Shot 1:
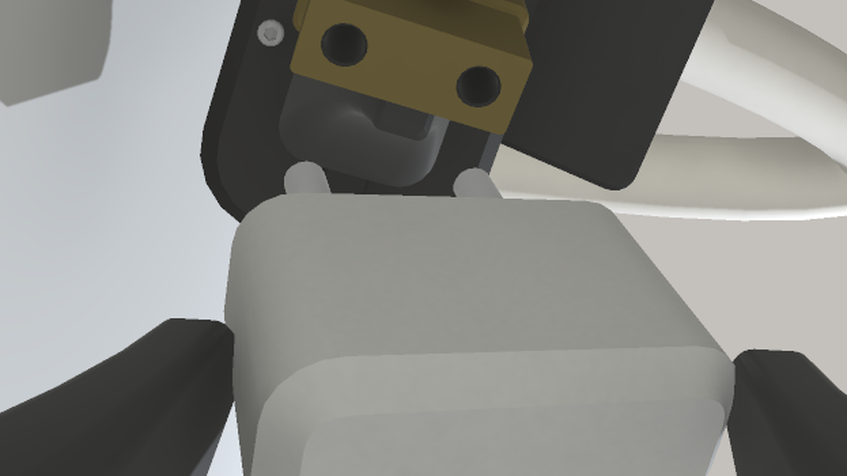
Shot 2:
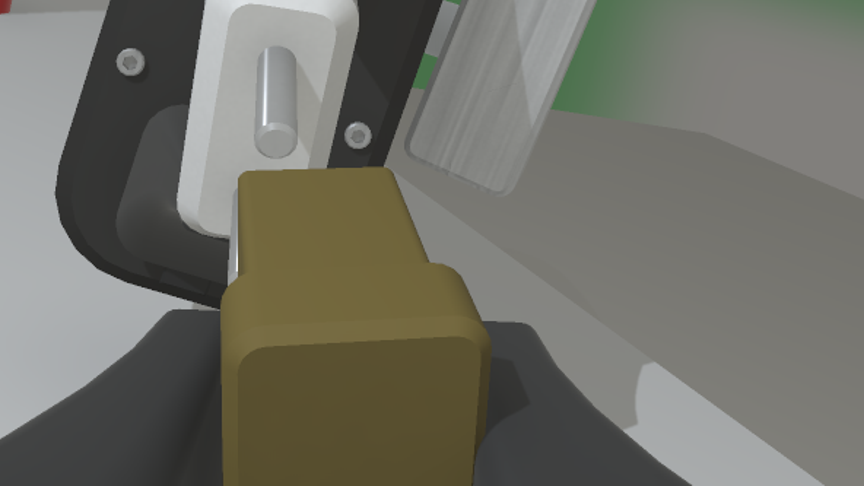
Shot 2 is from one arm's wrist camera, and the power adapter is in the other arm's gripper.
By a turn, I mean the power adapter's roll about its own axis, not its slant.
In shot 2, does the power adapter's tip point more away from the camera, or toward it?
toward

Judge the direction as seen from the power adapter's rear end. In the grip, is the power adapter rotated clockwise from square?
yes

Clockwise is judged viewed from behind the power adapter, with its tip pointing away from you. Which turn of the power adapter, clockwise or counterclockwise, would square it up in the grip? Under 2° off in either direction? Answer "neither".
counterclockwise

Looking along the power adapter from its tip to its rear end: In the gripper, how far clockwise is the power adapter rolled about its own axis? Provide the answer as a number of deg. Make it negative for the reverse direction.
-10
